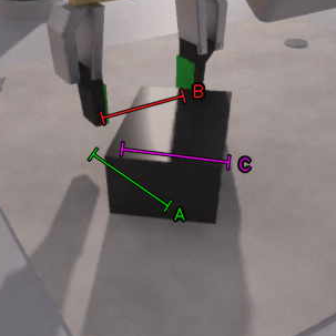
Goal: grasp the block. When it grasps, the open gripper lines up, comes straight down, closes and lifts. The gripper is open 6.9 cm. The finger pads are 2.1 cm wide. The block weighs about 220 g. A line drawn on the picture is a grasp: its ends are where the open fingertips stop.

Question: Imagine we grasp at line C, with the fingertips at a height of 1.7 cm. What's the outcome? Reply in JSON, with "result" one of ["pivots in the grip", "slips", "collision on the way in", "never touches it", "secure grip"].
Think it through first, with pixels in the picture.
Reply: Open fingertips: (122, 149) and (228, 162)
Way in: clear.
The fingers overlap it by 2.1 cm from their tips.
Width at the pads: 6.4 cm
Once gripped, the pads press on it about 5° from head-on.
Weight: about 220 g
Center of mass: (174, 148), 0.5 cm horizontally from the middle of where it's gripped
The pads can hold that.
Answer: {"result": "secure grip"}
